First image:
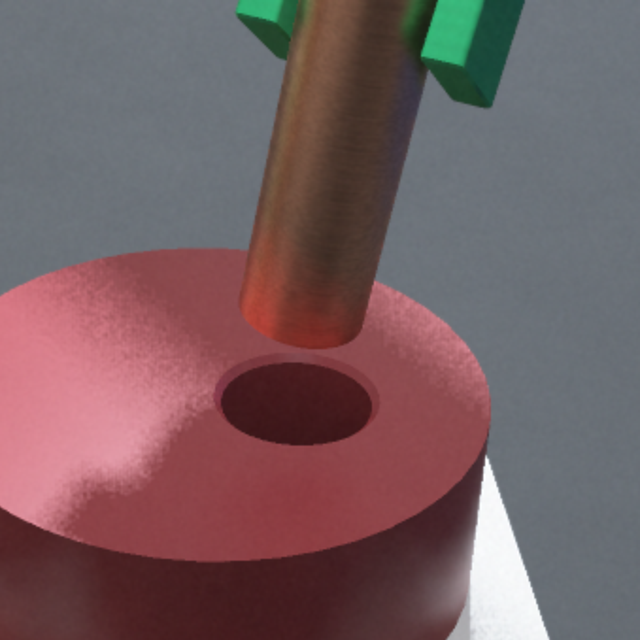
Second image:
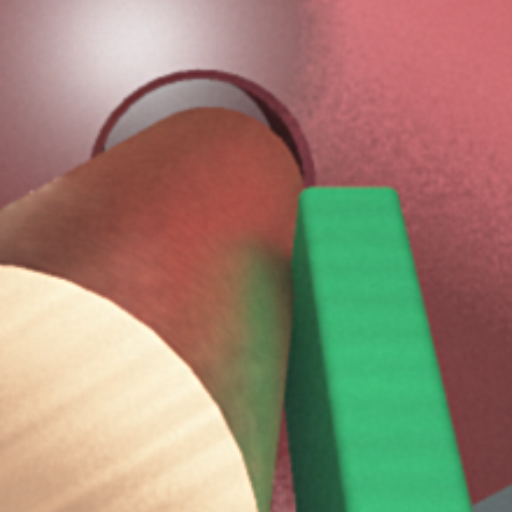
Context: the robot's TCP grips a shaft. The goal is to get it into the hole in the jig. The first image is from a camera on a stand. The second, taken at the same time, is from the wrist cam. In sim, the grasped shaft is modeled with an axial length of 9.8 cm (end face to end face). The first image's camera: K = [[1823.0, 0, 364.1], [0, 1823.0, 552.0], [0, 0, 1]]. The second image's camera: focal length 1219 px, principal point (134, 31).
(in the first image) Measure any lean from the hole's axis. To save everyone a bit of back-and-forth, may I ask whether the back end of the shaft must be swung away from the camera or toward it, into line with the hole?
Away

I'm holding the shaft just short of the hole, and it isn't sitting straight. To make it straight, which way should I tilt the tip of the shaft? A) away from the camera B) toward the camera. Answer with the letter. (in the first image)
B

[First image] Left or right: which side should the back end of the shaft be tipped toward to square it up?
Left
